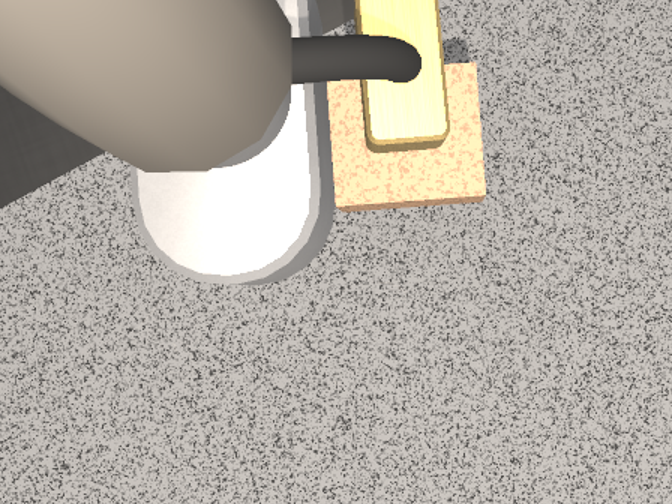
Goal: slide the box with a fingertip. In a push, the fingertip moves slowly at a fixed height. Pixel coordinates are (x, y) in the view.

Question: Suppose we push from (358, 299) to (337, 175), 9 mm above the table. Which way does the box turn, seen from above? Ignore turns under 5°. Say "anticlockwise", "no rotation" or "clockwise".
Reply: clockwise
